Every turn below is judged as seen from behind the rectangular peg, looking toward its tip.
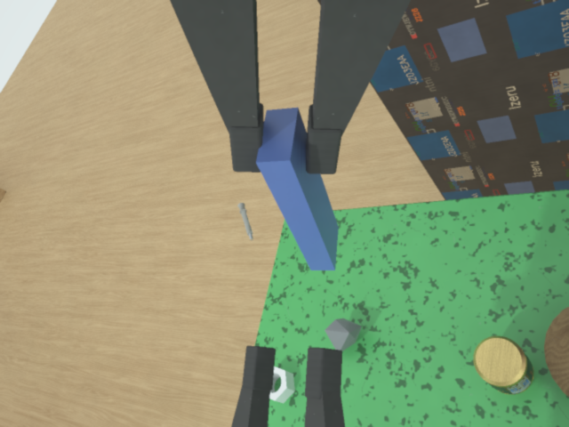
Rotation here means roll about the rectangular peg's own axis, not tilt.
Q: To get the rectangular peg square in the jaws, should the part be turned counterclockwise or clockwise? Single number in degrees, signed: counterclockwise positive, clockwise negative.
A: 6
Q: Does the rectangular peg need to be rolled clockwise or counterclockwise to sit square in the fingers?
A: counterclockwise
